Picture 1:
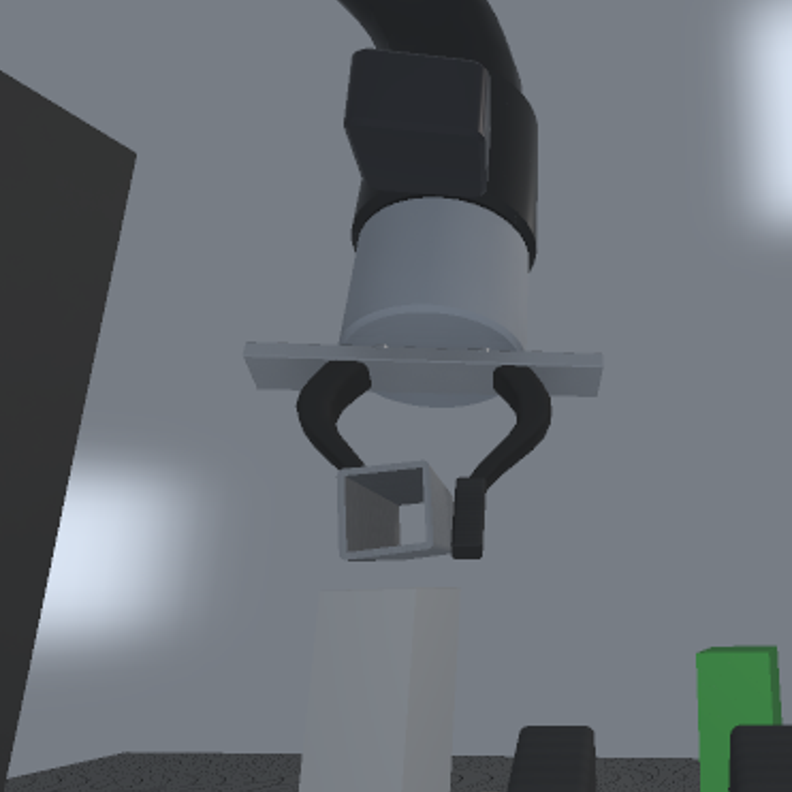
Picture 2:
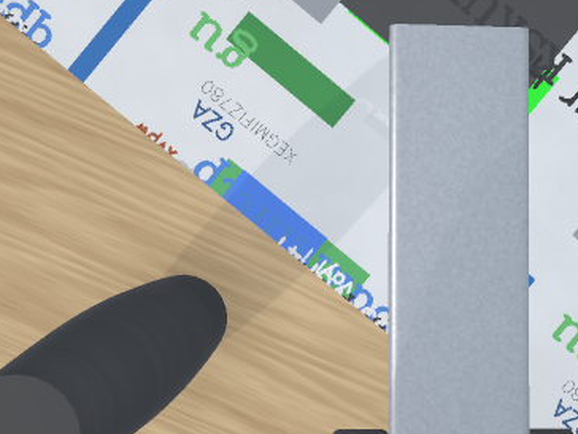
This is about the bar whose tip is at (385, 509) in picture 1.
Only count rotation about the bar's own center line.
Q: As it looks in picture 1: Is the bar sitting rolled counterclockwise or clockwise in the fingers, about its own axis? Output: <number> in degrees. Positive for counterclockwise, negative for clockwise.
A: 7
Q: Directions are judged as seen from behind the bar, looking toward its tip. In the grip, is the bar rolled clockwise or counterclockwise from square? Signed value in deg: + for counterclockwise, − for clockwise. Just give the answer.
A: -7
